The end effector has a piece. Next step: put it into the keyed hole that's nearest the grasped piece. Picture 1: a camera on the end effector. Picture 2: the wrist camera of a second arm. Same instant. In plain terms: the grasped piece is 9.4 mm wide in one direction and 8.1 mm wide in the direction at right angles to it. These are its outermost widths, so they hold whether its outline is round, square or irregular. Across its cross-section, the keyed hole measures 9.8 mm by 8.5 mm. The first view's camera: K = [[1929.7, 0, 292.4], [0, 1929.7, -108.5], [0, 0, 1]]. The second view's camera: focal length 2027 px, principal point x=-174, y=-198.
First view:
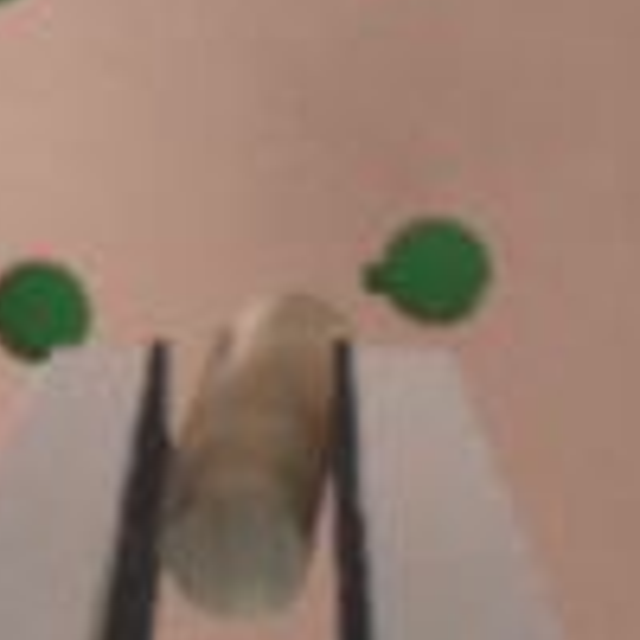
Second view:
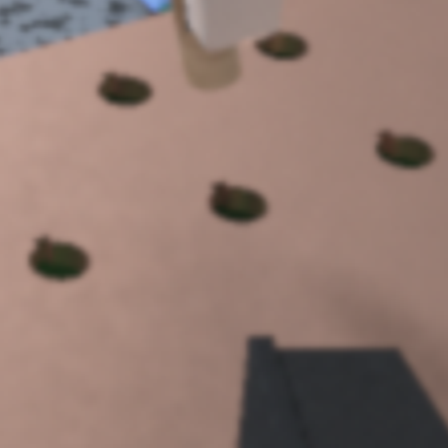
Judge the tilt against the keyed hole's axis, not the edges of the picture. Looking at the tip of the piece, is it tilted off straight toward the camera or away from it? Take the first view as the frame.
Toward

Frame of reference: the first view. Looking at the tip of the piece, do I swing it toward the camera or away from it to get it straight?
Away

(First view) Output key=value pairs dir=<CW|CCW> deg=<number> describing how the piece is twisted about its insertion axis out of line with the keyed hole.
dir=CW deg=8.5

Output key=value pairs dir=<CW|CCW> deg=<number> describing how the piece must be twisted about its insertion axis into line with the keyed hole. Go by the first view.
dir=CCW deg=8.5

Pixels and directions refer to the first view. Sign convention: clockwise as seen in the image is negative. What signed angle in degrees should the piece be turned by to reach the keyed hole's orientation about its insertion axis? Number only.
8.5

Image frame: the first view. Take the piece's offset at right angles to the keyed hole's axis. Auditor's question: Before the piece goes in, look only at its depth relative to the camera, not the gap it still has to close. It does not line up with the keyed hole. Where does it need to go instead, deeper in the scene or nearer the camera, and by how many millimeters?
Nearer the camera, 2.6 mm

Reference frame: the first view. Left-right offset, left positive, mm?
8.1 mm
